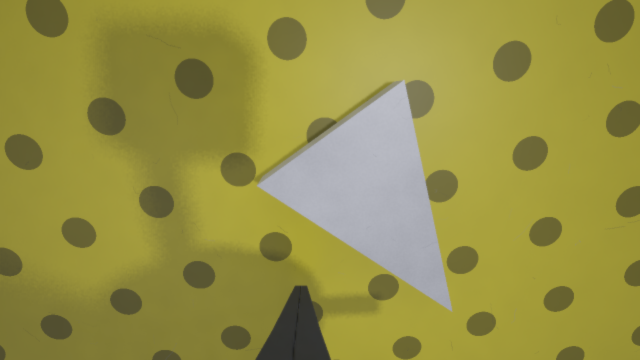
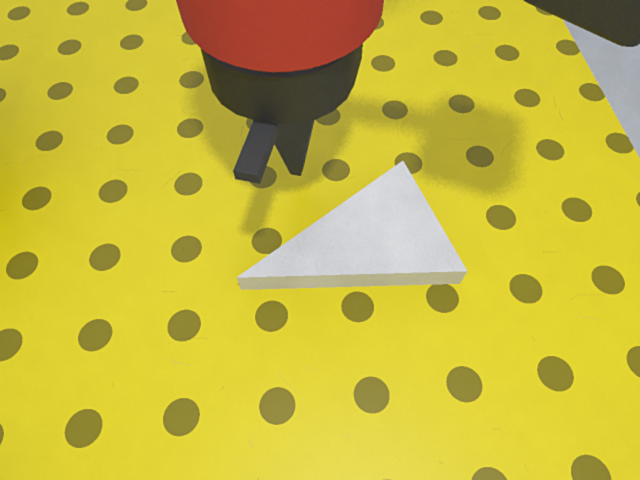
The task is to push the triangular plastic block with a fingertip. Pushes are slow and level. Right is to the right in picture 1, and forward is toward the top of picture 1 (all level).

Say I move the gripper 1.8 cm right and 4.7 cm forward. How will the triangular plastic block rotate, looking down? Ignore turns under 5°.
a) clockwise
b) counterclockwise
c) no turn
a
